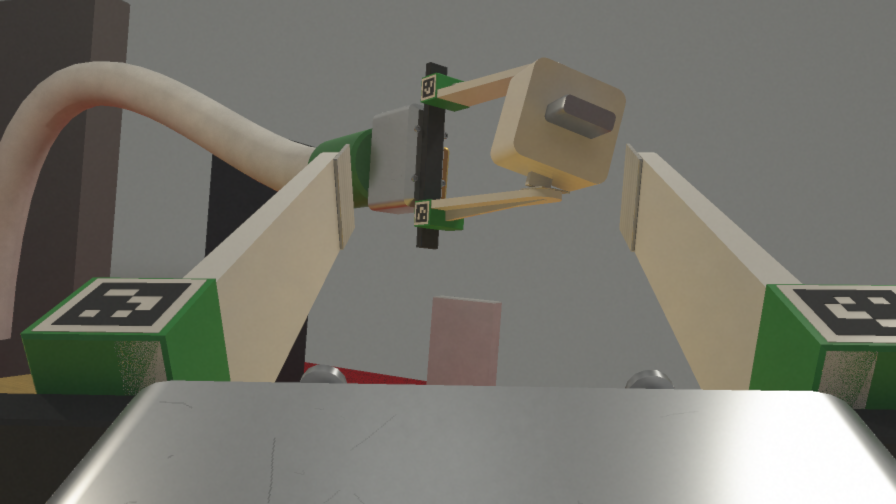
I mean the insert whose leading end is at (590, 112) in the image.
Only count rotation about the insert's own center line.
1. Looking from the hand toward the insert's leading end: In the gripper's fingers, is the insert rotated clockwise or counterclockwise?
Counterclockwise
